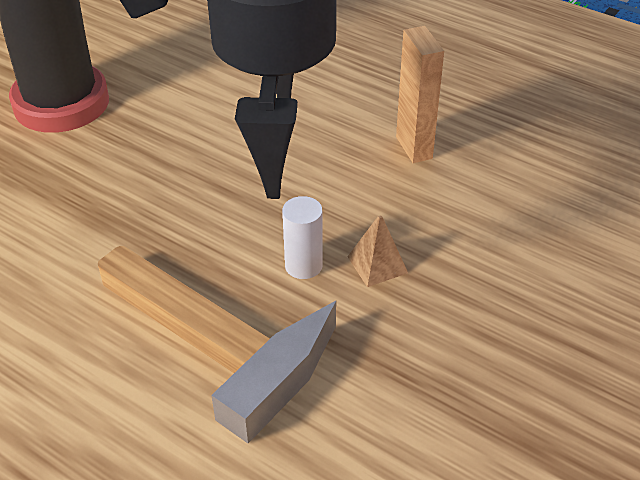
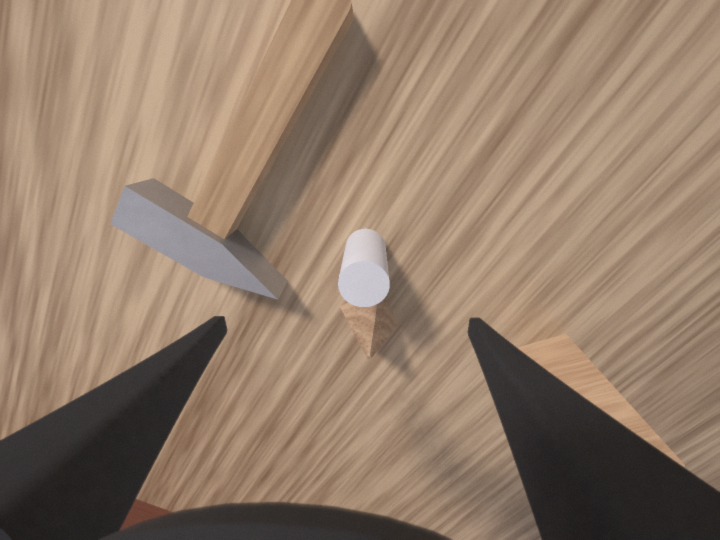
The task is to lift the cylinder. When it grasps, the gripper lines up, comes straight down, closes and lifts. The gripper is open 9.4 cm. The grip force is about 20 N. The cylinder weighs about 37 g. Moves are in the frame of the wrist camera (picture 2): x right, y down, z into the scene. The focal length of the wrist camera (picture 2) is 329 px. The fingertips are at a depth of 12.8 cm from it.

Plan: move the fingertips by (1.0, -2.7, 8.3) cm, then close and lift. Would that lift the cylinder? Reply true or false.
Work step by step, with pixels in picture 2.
Open fingertips: (294, 260) and (441, 260)
Their height above the table: 3.5 cm
Way in: clear.
The fingers overlap it by 2.6 cm from their tips.
Width at the pads: 2.9 cm
Once gripped, the pads press on it head-on.
Weight: about 37 g
Center of mass: (364, 264), 0.5 cm horizontally from the middle of where it's gripped
The pads can hold that.
Answer: true

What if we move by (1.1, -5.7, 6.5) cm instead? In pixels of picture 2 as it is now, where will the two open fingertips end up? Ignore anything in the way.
(289, 208) and (450, 207)

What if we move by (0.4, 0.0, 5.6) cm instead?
(273, 307) and (441, 308)
